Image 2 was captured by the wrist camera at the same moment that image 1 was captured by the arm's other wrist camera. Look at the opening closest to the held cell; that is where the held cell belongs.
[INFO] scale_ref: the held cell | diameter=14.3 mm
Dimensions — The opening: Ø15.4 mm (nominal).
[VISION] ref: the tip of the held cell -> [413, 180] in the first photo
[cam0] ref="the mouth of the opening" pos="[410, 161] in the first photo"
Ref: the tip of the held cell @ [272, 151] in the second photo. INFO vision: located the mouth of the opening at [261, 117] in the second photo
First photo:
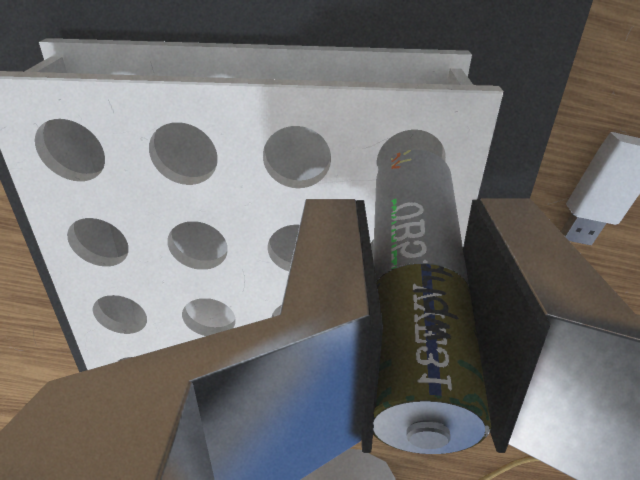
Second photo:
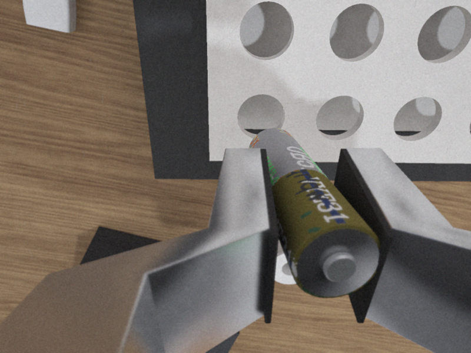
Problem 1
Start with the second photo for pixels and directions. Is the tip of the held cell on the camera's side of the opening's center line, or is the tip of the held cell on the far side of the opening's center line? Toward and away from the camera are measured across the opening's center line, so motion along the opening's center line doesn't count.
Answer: Far side

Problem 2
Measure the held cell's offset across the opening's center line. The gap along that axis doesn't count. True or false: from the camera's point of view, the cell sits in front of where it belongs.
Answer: False

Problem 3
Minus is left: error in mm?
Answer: 0.9 mm

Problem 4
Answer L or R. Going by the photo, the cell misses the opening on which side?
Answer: R

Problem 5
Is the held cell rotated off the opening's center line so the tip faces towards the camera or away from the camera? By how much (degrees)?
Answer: Away, 5.8°

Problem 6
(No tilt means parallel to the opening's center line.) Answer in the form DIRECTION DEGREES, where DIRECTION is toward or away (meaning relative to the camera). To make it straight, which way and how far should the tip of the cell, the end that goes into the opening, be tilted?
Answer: toward 5.8

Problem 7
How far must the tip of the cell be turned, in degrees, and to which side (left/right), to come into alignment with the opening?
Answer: 6.4 degrees, right

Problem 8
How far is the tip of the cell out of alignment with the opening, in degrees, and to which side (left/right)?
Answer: 6.4 degrees, left
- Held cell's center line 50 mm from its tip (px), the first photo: [427, 429]
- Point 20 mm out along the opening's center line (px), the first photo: [424, 209]
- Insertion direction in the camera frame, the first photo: [0.03, -0.58, 0.81]
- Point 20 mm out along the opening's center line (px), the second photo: [267, 145]
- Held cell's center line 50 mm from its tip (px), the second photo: [338, 264]
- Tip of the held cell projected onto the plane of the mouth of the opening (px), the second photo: [266, 129]
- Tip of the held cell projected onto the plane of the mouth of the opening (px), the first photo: [403, 145]
